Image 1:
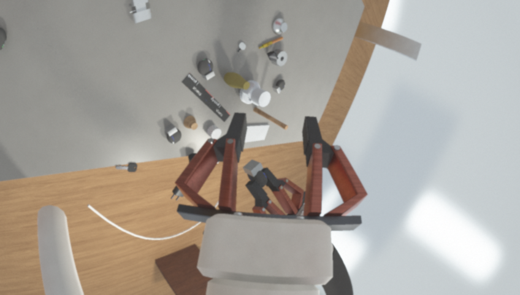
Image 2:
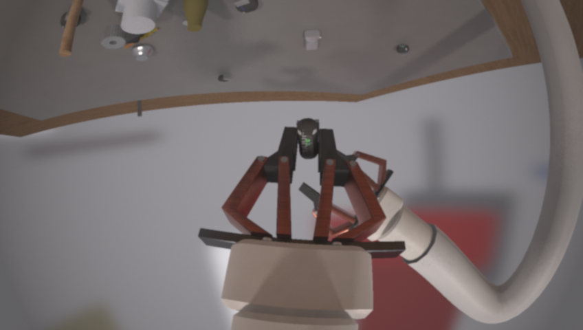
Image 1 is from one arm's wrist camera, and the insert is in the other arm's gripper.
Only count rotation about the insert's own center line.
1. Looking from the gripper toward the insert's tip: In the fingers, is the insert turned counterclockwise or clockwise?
Counterclockwise
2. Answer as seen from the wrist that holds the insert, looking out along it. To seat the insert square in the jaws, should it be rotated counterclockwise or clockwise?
Clockwise
